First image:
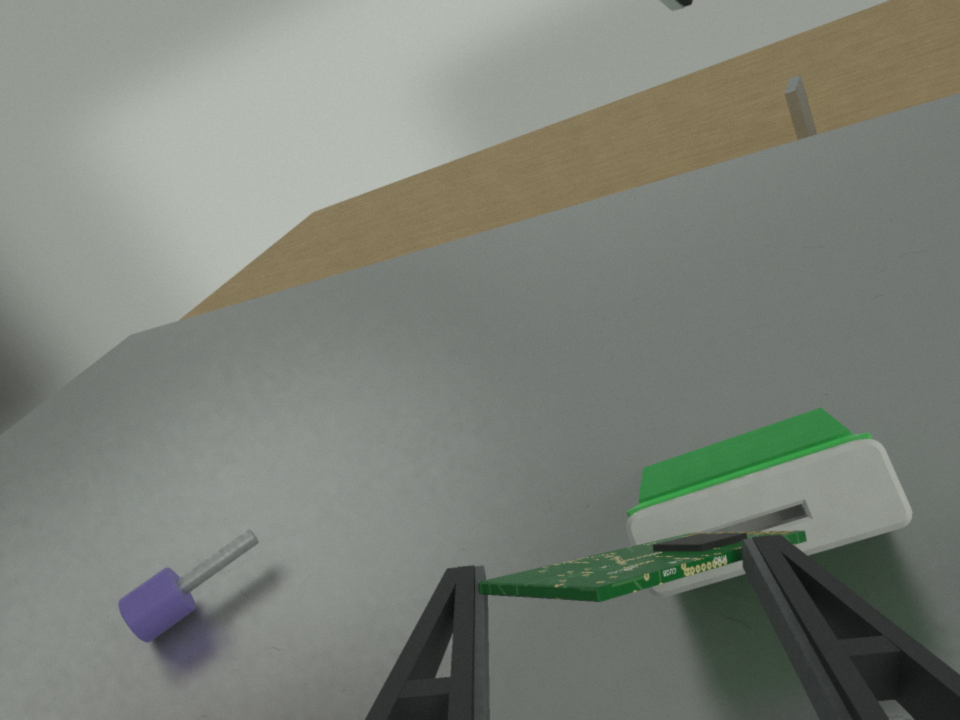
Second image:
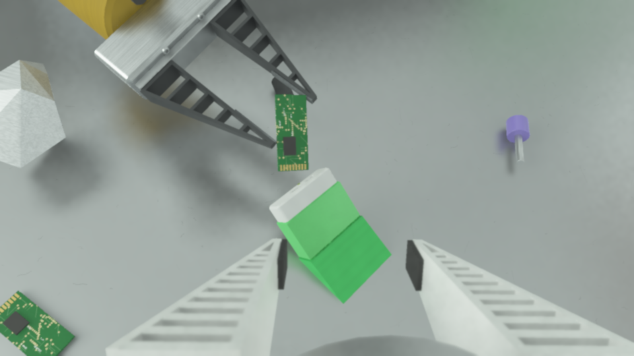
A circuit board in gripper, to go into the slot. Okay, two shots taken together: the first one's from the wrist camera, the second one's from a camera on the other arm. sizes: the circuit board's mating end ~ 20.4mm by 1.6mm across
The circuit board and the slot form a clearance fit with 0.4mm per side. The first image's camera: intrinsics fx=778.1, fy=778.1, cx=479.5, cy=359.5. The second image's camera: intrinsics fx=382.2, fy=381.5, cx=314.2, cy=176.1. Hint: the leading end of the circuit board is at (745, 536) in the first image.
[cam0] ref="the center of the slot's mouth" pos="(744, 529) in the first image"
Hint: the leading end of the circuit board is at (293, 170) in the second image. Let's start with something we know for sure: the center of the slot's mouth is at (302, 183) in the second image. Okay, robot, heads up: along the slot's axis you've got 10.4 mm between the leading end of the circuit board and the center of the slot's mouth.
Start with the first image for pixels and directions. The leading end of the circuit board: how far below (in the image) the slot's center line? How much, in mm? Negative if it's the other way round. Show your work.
Leading end at (745, 536), slot at (744, 529)
Gap along the axis ≈ 10.4 mm
Pushed straight in, it lands at (744, 530)
Its miss has a component of 1.2 px toward the bottom of the picture
Scale that way ≈ 5.87 px/mm
Offset = 1.2 / 5.87 = 0.2 mm
=> 0.2

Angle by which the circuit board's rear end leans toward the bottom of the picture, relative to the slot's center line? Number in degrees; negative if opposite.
4

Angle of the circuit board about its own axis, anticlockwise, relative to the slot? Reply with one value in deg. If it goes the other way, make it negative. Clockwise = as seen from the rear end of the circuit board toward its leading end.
-13

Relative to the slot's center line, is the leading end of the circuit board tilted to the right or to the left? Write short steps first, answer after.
Leading end at (745, 536)
30 mm back along its center line: (629, 566)
If it were straight, that would be at (748, 561)
The difference has a component of 121.2 px to the left
At about 7.95 px/mm, that's 121.2 / 7.95 = 15.2 mm
Its rear end leans asin(15.2 / 30) = 30° that way, so its leading end points to the right
=> right

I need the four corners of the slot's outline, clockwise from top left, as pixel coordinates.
(683, 540), (802, 503), (808, 517), (687, 553)

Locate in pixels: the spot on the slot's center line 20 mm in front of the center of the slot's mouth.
(745, 541)

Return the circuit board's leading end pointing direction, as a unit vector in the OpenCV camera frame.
[0.75, 0.02, 0.66]

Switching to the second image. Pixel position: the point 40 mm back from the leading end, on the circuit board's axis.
(291, 108)

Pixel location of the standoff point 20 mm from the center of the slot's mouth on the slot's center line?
(285, 158)

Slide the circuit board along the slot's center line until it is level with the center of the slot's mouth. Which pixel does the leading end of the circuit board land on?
(301, 184)
